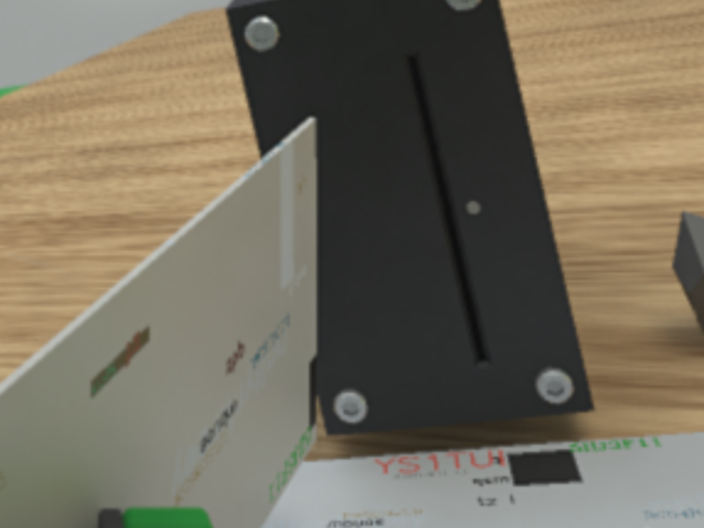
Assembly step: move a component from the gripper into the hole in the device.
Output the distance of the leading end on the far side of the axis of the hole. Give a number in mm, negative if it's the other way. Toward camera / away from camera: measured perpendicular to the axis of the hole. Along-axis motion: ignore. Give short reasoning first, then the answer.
Leading end at (313, 282), hole at (447, 211)
Gap along the axis ≈ 22.2 mm
Pushed straight in, it lands at (317, 234)
Its miss has a component of 19.7 px to the far side
Scale that way ≈ 5.62 px/mm
Offset = 19.7 / 5.62 = 3.5 mm
Final answer: 3.5
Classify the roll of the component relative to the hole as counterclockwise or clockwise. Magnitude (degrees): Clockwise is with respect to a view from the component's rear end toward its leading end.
Clockwise, 14°
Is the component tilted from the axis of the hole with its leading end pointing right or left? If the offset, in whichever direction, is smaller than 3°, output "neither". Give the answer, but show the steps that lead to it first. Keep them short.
Leading end at (313, 282)
50 mm back along its center line: (169, 461)
If it were straight, that would be at (301, 455)
The difference has a component of 136.7 px left
At about 8.73 px/mm, that's 136.7 / 8.73 = 15.7 mm
Its rear end leans asin(15.7 / 50) = 18° that way, so its leading end points right
Final answer: Right
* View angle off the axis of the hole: 19°
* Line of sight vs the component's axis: 33°
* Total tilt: 19°
